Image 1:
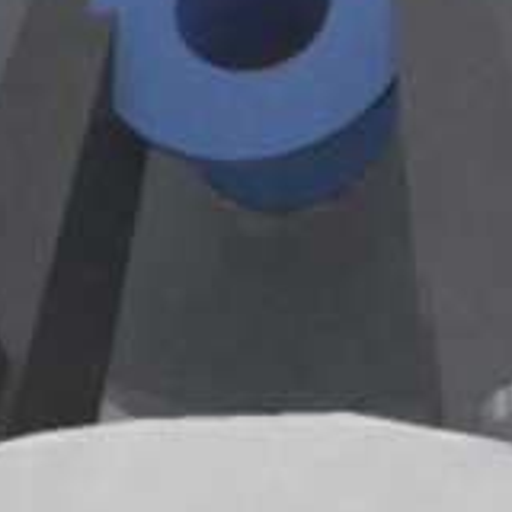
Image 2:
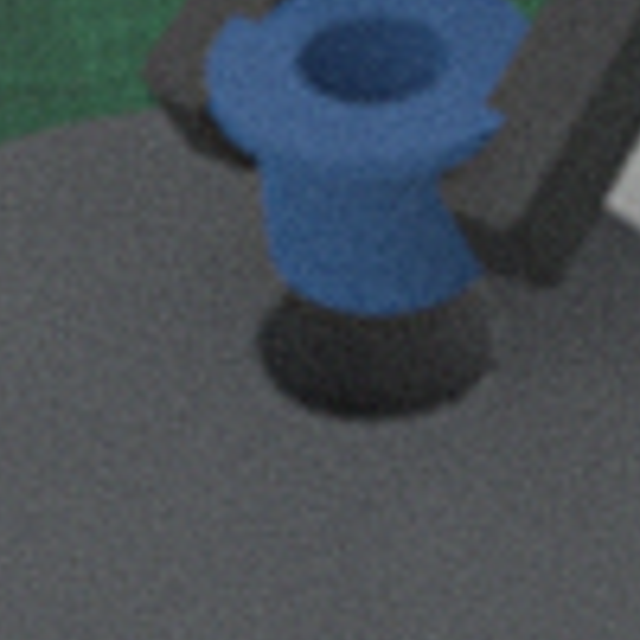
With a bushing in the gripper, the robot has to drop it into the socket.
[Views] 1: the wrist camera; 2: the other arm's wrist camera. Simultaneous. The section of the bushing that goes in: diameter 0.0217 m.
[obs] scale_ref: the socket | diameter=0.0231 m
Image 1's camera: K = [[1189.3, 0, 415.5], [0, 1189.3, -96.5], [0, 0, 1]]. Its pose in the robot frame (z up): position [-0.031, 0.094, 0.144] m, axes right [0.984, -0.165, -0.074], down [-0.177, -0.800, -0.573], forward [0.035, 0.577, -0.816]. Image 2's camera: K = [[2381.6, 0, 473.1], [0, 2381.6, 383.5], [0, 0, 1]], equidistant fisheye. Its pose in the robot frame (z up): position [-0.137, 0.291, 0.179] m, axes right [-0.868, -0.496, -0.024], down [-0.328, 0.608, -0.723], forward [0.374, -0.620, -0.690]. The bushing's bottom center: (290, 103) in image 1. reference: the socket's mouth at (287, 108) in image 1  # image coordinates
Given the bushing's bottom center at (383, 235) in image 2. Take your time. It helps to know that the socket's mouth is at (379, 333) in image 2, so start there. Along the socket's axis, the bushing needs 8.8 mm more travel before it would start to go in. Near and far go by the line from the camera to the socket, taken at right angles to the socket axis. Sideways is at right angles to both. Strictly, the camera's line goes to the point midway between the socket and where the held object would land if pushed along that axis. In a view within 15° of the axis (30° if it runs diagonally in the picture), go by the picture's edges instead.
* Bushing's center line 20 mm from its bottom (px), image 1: (253, 3)
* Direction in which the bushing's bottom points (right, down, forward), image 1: [0.08, 0.57, 0.82]
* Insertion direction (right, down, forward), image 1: [0.07, 0.57, 0.82]
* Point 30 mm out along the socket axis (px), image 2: (361, 78)
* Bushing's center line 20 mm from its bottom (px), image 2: (373, 62)
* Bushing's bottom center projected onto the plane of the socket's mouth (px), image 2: (388, 305)
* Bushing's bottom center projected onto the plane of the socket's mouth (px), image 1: (304, 138)
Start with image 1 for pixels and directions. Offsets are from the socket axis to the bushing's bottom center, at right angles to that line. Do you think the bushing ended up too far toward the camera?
Yes
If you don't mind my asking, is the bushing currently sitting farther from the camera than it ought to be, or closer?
closer
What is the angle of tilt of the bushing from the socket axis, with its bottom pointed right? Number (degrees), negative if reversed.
0
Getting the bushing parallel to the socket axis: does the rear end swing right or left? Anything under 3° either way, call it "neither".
neither
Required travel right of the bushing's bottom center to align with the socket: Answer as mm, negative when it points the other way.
-0.5
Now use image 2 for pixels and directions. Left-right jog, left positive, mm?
1.1 mm
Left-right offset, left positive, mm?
-1.1 mm
